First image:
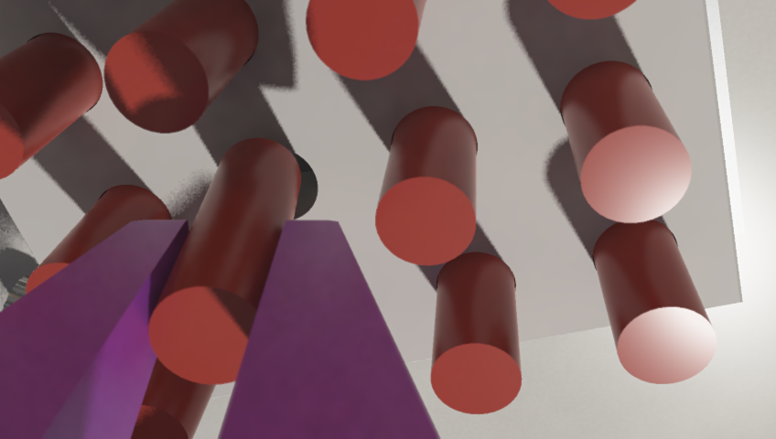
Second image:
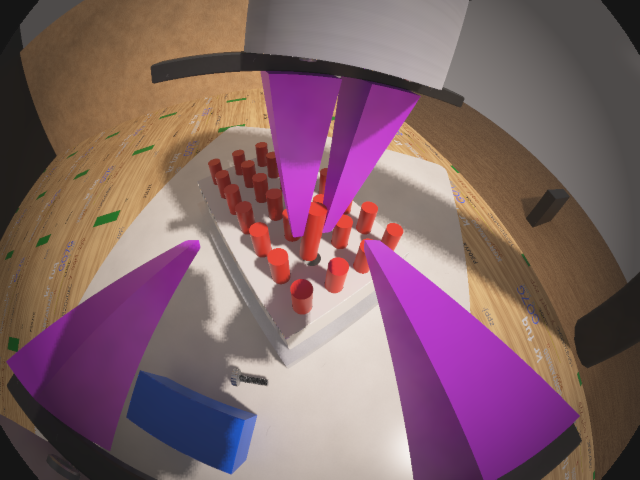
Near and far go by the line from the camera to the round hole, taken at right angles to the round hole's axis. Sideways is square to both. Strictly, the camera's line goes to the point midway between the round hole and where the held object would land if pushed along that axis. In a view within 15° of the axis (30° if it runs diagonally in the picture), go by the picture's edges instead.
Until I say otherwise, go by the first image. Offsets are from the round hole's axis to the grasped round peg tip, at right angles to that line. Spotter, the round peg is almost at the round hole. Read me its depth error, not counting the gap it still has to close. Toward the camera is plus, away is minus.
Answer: +1.2 mm
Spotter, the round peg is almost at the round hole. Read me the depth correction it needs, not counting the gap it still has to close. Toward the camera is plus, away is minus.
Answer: -1.2 mm
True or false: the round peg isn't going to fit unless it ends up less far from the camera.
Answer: False
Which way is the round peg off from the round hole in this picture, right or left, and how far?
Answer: Left, 2.5 mm
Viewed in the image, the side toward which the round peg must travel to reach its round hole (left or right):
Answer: Right
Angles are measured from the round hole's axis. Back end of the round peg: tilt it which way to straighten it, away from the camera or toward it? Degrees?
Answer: Away from the camera, 4.8°
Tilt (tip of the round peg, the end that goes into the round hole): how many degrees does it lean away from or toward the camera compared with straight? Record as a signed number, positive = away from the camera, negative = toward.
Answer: 4.8°
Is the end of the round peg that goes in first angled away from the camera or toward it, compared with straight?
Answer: away
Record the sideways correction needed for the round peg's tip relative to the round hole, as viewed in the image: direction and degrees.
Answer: Right, 4.8°
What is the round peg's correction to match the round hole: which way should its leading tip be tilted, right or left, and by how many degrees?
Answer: Right, 4.8 degrees
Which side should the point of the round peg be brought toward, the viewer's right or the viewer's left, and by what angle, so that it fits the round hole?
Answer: The viewer's right, 4.8°
